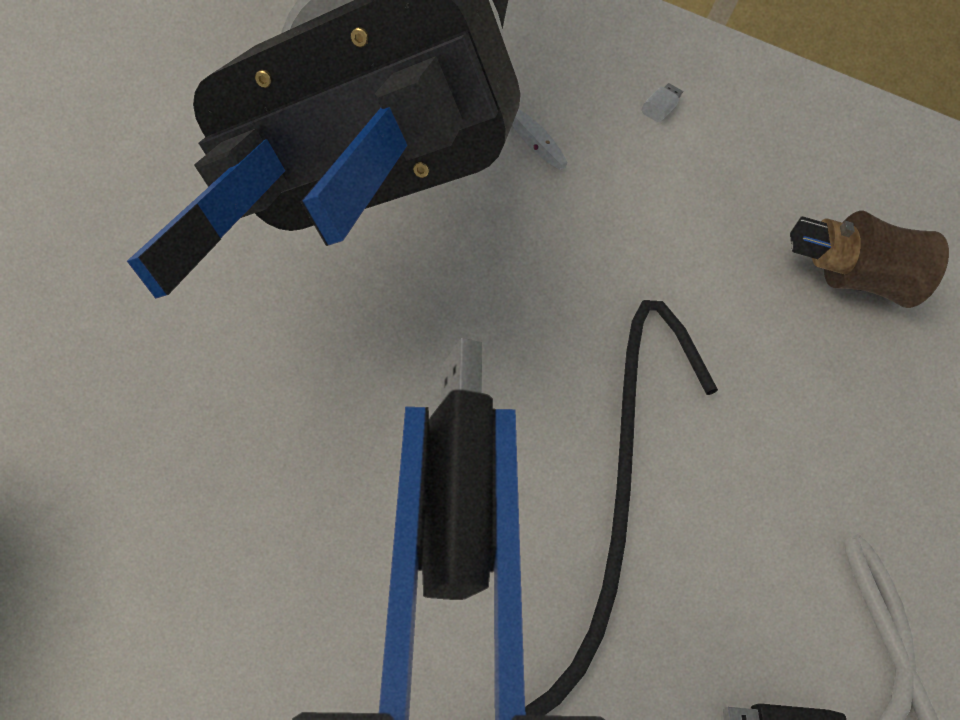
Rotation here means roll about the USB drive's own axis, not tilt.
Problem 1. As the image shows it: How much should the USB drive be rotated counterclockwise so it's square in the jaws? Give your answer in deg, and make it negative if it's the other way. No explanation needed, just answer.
19
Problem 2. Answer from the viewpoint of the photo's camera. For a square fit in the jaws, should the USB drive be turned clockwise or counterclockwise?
counterclockwise
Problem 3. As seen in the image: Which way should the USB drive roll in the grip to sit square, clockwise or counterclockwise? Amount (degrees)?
19° counterclockwise
